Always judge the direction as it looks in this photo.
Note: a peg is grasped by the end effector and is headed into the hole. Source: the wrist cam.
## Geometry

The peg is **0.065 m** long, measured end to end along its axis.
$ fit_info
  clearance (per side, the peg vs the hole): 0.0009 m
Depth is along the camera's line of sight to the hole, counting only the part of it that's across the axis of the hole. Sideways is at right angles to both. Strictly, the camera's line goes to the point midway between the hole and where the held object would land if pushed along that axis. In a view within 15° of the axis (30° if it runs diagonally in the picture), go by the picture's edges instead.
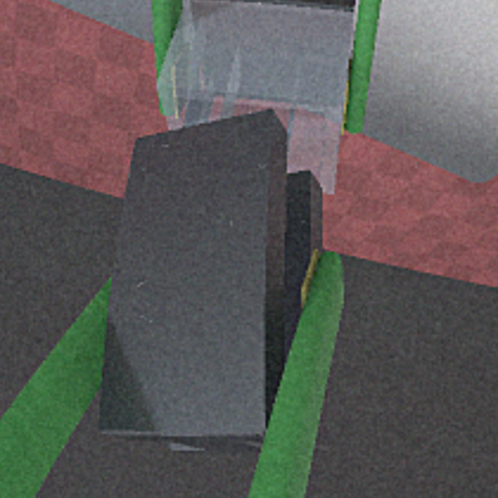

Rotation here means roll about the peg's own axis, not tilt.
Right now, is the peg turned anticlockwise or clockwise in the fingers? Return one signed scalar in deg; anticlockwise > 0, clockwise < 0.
10
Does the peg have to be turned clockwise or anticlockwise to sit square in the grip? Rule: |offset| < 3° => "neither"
Clockwise
